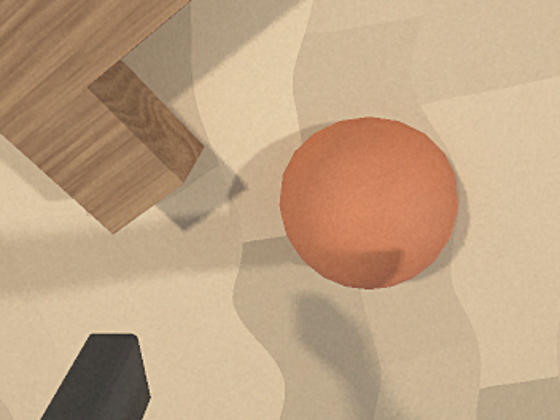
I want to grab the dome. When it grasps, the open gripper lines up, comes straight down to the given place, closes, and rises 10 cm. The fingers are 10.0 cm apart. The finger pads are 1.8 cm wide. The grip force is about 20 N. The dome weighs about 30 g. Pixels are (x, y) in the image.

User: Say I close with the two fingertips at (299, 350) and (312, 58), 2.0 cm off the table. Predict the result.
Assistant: It slips out of the fingers as they lift.
